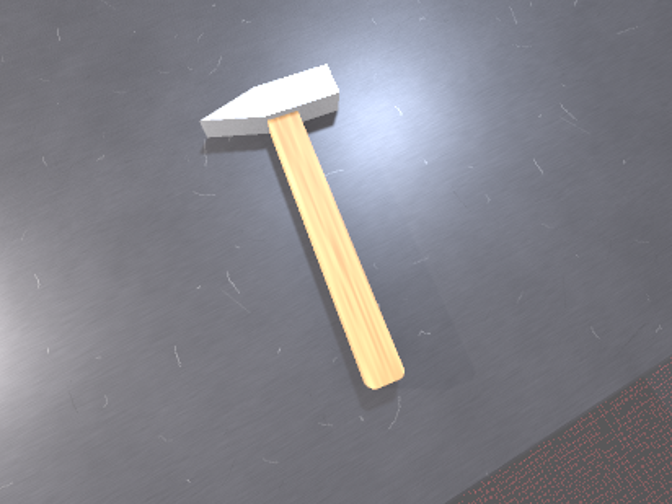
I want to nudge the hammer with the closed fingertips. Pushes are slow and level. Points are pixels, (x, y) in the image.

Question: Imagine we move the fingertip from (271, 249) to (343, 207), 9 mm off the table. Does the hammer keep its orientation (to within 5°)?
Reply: No.
